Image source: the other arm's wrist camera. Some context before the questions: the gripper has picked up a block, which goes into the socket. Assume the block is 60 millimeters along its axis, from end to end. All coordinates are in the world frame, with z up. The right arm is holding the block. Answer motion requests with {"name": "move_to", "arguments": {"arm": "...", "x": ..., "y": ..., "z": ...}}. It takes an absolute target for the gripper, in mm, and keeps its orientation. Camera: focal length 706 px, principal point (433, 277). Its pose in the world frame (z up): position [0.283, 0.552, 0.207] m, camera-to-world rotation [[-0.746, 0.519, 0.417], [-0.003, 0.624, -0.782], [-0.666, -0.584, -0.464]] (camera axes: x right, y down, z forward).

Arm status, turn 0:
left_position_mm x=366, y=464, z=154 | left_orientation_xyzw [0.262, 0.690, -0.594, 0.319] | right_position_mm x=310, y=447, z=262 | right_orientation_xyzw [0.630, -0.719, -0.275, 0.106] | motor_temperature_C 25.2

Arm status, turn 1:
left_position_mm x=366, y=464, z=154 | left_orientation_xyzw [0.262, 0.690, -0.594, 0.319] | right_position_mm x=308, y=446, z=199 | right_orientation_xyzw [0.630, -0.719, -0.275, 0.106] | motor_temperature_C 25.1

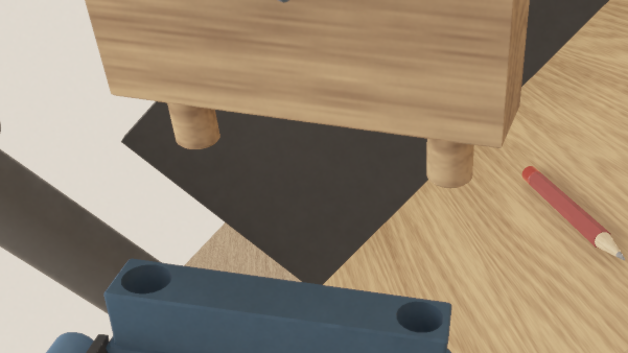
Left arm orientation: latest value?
[0.262, 0.690, -0.594, 0.319]
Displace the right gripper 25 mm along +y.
{"name": "move_to", "arguments": {"arm": "right", "x": 308, "y": 471, "z": 199}}
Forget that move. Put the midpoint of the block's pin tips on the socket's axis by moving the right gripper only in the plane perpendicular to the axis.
{"name": "move_to", "arguments": {"arm": "right", "x": 310, "y": 463, "z": 202}}
